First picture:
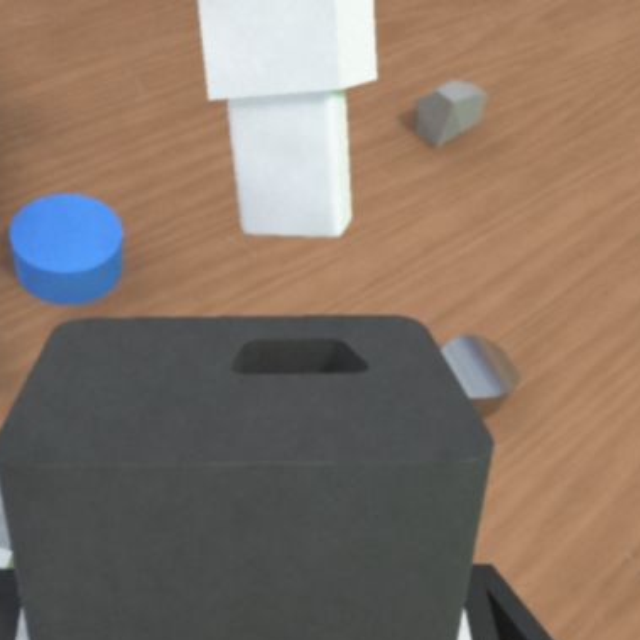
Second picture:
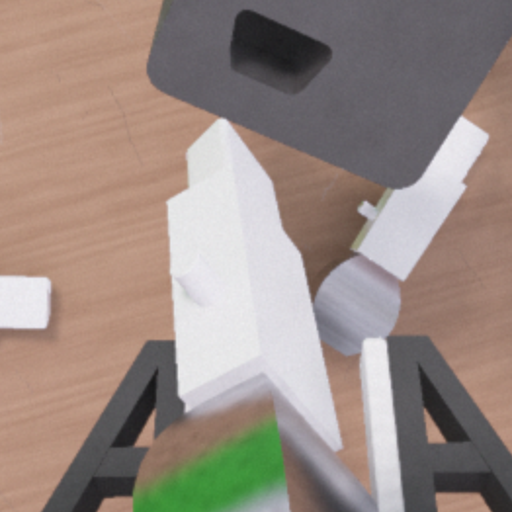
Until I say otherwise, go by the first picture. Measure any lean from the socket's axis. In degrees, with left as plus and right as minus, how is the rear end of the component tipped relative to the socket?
+6°

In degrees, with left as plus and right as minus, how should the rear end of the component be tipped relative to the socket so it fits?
-6°

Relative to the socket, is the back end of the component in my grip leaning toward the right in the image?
No

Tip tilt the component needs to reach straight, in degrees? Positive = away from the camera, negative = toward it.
+2°

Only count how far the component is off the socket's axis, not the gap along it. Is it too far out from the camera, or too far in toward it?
Too far out from the camera, 12 mm.

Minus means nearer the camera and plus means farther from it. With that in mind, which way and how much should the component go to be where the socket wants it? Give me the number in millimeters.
-12 mm

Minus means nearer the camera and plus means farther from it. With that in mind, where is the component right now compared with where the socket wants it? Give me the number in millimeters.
+12 mm
